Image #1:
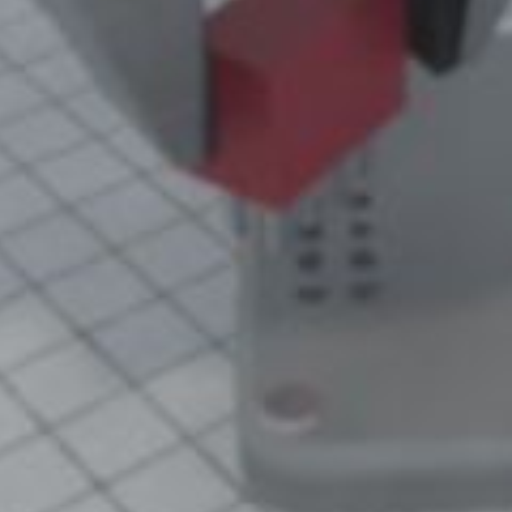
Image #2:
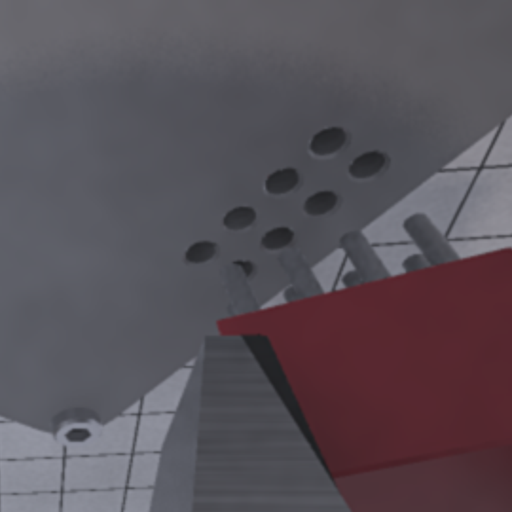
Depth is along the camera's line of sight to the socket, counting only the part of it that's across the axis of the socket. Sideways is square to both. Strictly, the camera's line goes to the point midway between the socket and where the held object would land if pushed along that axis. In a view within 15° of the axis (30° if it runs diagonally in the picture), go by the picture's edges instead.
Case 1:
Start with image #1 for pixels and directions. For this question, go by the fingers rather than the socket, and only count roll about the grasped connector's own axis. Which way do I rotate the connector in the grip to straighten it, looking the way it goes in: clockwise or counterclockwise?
clockwise

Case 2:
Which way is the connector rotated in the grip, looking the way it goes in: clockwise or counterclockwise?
counterclockwise

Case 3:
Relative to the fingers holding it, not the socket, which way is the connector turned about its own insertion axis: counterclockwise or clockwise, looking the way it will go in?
Counterclockwise

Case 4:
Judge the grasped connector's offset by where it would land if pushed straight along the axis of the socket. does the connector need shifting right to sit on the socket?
yes

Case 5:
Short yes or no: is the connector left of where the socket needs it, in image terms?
Yes

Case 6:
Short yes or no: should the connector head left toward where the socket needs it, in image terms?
No

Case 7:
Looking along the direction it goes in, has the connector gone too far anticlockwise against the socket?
No

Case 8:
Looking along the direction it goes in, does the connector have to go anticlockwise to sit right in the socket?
Yes
